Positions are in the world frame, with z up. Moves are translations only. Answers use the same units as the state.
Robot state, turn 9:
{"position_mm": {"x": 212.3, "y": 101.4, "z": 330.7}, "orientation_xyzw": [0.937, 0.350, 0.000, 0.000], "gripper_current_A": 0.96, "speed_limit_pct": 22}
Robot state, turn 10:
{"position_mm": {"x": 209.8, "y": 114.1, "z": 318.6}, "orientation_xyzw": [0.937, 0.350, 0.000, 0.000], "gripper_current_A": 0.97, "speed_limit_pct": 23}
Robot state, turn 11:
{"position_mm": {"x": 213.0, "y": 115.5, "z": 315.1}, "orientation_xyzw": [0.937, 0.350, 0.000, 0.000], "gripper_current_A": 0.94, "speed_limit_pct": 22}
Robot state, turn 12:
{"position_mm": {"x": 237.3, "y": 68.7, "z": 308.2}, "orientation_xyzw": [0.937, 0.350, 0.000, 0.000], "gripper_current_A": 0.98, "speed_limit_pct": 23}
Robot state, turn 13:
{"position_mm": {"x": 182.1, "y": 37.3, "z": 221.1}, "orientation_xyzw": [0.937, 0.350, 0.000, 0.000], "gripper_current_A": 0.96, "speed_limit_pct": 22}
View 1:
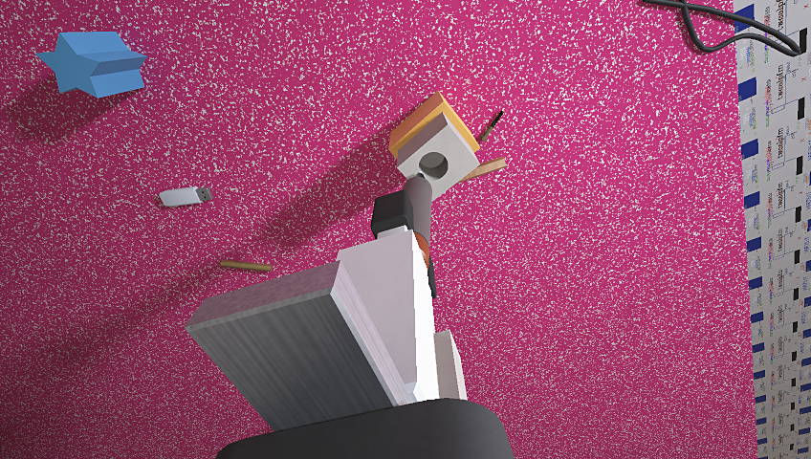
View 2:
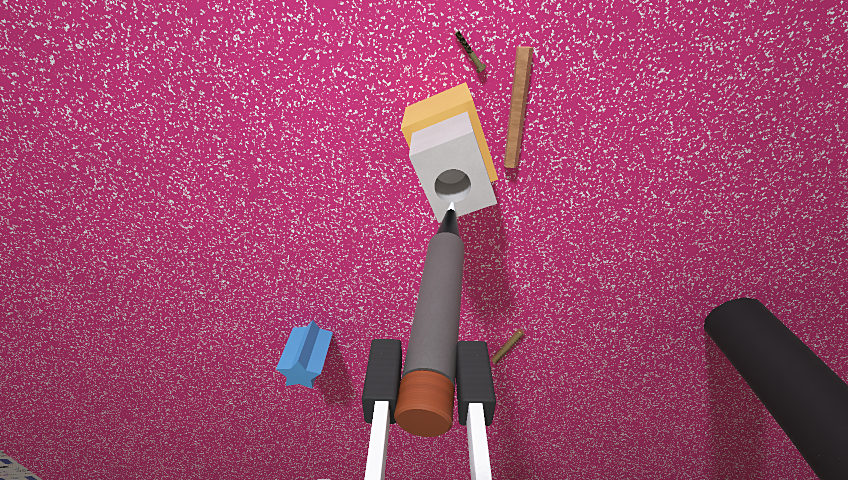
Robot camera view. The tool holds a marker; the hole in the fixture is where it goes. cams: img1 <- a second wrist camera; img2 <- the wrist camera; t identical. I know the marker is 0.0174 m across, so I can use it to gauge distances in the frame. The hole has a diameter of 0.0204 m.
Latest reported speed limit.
22%
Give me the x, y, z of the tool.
{"x": 182.1, "y": 37.3, "z": 221.1}
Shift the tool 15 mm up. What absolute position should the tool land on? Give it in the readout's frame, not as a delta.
{"x": 182.1, "y": 37.3, "z": 236.1}
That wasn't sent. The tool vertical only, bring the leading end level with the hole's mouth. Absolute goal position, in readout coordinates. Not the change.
{"x": 182.1, "y": 37.3, "z": 218.4}
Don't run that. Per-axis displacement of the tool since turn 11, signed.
{"x": -30.9, "y": -78.2, "z": -94.0}
